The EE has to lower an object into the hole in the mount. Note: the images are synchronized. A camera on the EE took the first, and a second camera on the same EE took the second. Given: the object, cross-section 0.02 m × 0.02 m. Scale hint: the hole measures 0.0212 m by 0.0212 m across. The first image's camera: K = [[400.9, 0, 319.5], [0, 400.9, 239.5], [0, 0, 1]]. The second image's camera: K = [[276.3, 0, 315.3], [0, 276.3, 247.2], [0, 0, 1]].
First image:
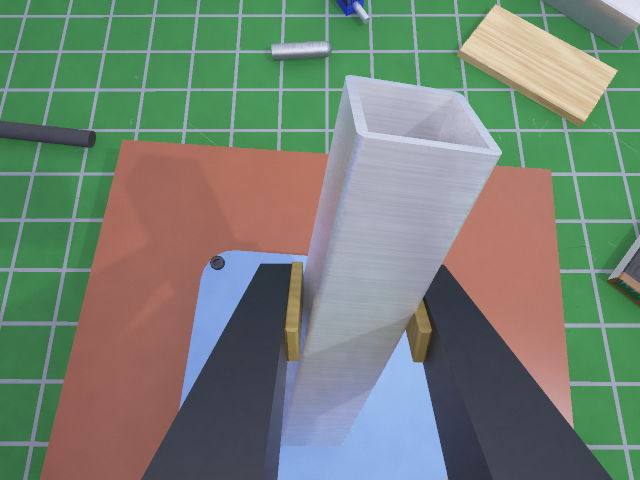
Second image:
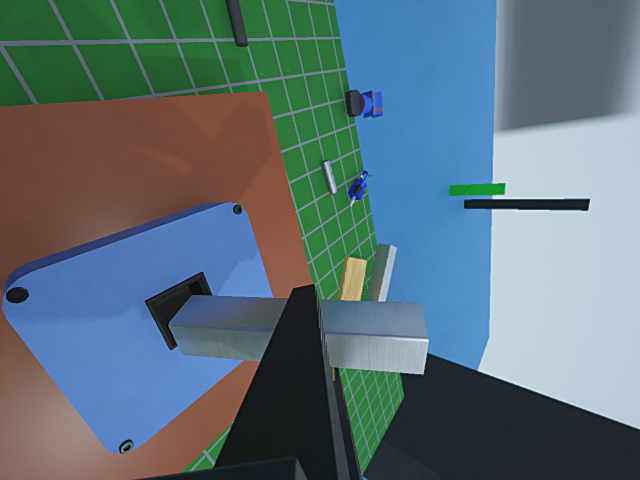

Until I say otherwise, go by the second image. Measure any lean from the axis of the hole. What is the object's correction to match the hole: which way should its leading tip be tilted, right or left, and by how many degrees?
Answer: Right, 32 degrees
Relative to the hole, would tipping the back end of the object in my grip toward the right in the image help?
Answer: No
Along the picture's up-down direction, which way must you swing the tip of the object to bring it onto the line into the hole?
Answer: Upward
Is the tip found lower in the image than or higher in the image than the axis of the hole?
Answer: Lower
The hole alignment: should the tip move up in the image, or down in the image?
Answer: Up
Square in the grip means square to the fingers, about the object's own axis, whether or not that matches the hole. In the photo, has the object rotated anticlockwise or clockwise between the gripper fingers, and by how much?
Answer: It has rotated 3° anticlockwise between the fingers.
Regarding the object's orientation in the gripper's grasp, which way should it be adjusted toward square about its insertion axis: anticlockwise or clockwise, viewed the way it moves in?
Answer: Clockwise
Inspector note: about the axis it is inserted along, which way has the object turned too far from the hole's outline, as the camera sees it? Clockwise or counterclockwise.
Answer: counterclockwise
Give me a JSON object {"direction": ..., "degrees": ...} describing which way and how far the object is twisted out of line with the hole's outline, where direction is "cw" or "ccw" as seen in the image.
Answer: {"direction": "ccw", "degrees": 4}
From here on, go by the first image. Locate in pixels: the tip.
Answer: (310, 413)
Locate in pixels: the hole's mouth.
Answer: (303, 396)
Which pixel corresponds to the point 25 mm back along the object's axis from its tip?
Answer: (324, 374)
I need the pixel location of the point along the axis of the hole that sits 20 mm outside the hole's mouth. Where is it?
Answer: (300, 403)
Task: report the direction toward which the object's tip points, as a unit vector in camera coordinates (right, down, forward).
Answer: [-0.17, 0.72, 0.67]
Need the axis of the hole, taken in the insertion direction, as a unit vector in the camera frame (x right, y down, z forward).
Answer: [0.01, 0.28, 0.96]
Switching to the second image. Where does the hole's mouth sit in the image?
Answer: (187, 310)
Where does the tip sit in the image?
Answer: (188, 324)
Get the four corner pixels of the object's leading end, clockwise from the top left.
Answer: (193, 293), (205, 324), (183, 356), (167, 324)
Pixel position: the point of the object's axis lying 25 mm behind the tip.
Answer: (238, 327)
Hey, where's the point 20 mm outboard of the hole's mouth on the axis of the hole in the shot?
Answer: (207, 322)
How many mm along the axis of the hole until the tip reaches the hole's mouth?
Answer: 7.3 mm
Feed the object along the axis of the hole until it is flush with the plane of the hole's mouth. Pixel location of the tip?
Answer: (181, 319)
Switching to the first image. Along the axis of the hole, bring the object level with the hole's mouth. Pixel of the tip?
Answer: (311, 410)
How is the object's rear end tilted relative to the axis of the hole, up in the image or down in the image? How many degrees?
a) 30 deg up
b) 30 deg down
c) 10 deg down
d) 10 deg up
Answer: a
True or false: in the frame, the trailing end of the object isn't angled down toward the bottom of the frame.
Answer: True
